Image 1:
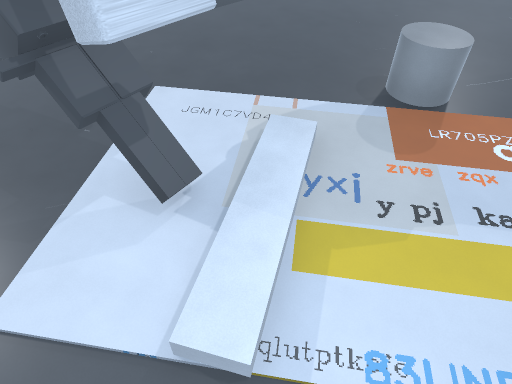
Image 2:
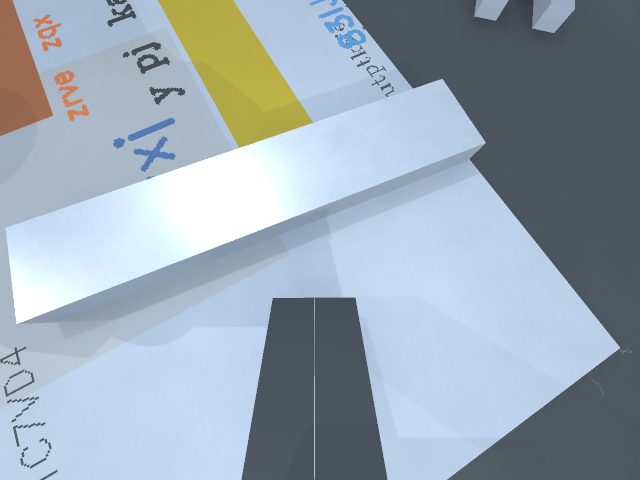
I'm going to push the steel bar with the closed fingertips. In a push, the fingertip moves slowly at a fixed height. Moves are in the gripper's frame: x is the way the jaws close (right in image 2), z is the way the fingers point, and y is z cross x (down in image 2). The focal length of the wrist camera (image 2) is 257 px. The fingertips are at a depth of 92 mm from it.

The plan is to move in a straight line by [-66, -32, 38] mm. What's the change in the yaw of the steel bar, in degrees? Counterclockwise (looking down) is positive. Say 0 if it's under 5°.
-23

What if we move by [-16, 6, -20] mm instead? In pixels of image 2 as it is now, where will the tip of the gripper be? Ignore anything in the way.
[263, 375]

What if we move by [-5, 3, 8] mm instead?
[300, 298]

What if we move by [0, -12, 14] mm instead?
[314, 258]
